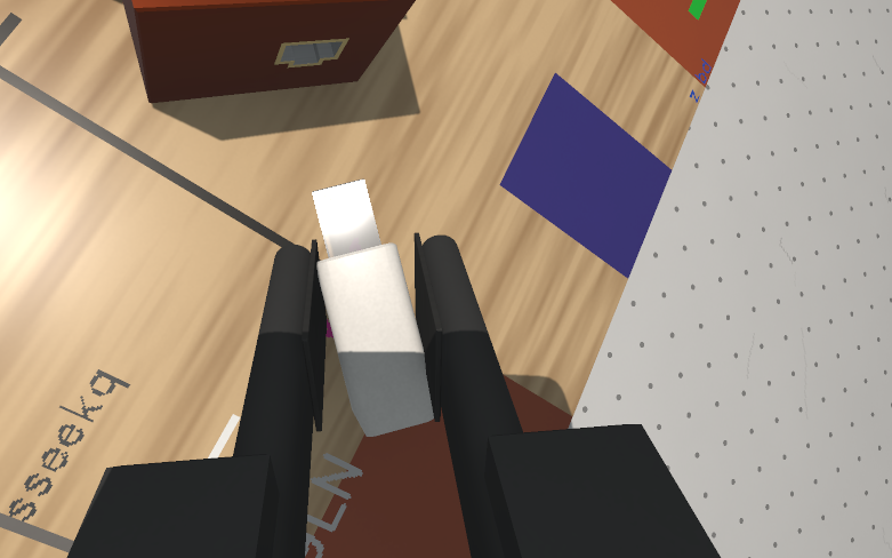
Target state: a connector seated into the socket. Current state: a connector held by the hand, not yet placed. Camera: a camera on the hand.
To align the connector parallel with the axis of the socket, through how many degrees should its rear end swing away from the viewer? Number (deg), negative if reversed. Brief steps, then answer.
If it were straight, the connector would be seen about 80° from end-on
It's seen about 78° from end-on
Its rear end leans 80 - 78 = 2° toward the viewer, so its tip points away from the viewer
Answer: 2
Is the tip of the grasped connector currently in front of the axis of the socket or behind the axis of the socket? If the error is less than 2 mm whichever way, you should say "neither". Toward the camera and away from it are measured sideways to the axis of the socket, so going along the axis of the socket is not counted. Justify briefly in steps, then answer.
Tip at [338, 187], socket at [311, 51]
Gap along the axis ≈ 28.7 mm
Pushed straight in, it lands at [306, 59]
Its miss has a component of 6.9 px away from the viewer
Scale that way ≈ 1.96 px/mm
Offset = 6.9 / 1.96 = 3.5 mm
Answer: Behind
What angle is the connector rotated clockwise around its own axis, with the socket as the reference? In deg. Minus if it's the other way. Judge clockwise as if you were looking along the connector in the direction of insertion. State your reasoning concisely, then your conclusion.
Across its tip, its midline runs from [313, 194] to [364, 181]
Matched to the socket, that would run from [313, 192] to [363, 183]
So it's rolled about 19° anticlockwise
Answer: -19
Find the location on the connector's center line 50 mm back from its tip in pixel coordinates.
[395, 409]
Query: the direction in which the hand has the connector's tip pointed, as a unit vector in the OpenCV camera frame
[-0.25, -0.97, 0.02]
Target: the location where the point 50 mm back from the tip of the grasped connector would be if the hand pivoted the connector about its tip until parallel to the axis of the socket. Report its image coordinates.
[394, 408]
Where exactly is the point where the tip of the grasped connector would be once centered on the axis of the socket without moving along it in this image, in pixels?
[344, 183]
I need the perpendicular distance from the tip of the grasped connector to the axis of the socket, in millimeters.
3.8 mm
